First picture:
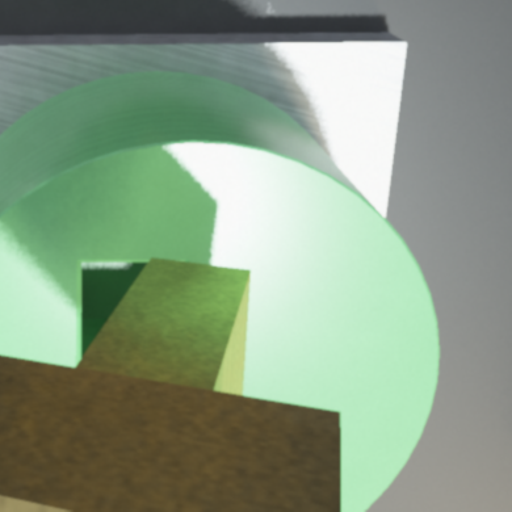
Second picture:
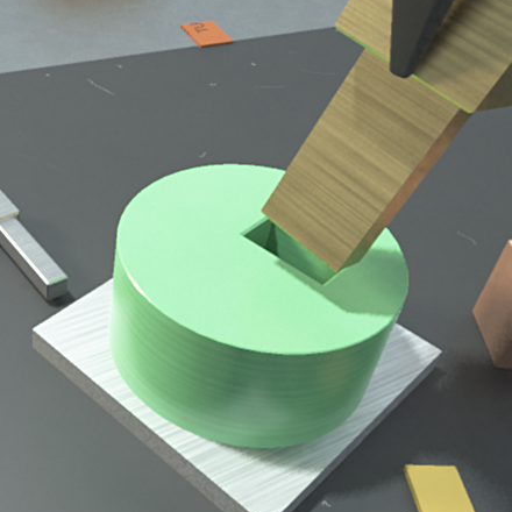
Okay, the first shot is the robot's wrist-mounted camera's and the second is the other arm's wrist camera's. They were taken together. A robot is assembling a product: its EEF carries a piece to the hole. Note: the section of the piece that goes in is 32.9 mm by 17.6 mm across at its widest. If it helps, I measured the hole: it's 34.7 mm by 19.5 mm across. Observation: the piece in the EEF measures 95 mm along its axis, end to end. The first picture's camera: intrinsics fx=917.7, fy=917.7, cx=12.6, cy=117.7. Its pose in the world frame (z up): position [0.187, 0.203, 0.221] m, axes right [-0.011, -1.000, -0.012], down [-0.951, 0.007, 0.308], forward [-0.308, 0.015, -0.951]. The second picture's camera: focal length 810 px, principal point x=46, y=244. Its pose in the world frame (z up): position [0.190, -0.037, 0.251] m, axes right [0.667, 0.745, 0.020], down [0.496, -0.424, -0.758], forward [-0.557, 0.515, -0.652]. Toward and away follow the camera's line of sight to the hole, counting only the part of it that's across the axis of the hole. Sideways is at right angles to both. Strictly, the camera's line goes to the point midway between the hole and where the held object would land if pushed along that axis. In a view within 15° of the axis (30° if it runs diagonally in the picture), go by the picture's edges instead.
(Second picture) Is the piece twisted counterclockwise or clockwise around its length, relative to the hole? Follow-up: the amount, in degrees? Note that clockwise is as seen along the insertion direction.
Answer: 0.4° clockwise
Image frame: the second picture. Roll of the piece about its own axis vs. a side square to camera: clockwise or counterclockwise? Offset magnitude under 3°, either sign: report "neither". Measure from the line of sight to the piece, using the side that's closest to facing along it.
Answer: clockwise
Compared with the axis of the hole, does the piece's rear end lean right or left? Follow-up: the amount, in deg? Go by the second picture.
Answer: 16.4° right
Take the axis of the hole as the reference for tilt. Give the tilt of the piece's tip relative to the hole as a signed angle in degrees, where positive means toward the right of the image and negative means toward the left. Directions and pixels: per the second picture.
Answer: -16.4°
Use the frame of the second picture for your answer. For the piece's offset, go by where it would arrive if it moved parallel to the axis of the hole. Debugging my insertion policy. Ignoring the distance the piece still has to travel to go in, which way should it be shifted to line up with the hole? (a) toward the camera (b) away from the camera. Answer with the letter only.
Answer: b
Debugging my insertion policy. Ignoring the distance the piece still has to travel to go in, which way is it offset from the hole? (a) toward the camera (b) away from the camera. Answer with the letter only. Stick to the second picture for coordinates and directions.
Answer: a
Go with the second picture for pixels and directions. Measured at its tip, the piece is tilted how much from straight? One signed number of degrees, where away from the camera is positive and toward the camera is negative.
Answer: -13.3°
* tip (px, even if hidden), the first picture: x=196, y=349
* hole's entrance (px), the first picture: x=129, y=343
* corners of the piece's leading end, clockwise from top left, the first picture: x=157, y=261, x=246, y=272, x=235, y=437, x=149, y=421
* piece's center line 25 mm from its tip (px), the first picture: x=172, y=408
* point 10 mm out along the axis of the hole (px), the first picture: x=135, y=372
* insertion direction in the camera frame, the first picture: [0.01, -0.31, 0.95]
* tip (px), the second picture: x=308, y=238
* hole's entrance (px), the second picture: x=297, y=246
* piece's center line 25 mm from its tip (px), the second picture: x=349, y=179
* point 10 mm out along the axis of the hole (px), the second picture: x=303, y=225
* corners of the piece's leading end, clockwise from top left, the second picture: x=262, y=213, x=284, y=207, x=354, y=262, x=334, y=271
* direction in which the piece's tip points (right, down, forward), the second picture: [-0.37, 0.76, 0.54]
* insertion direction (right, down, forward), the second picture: [-0.02, 0.76, 0.65]
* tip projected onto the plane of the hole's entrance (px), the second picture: x=298, y=269
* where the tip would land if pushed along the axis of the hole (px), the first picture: x=183, y=309
